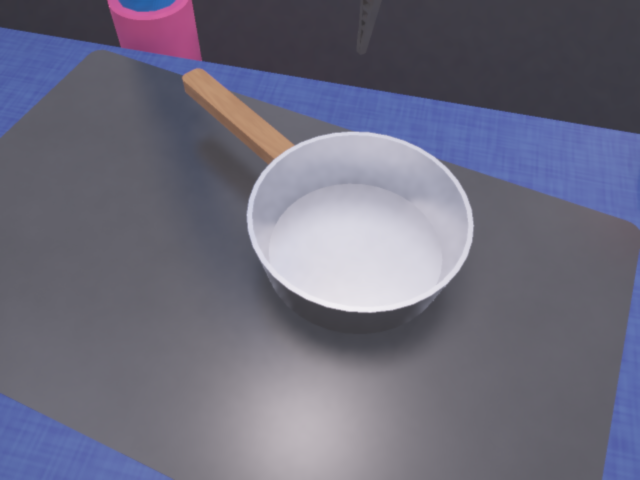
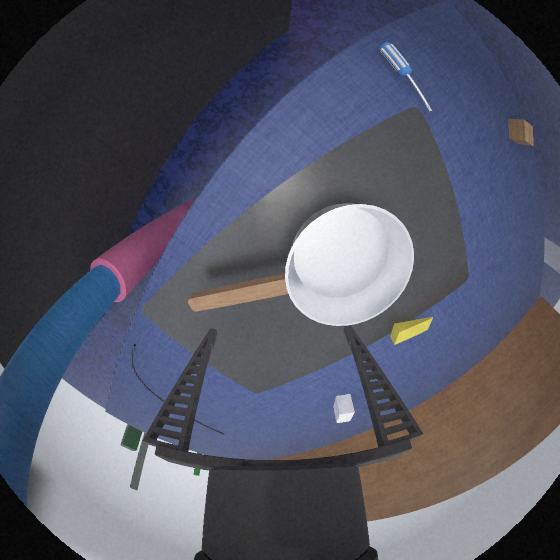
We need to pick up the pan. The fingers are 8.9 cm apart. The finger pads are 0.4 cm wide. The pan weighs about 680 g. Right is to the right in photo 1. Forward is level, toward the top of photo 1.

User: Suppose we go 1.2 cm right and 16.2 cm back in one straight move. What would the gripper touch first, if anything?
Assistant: Nothing
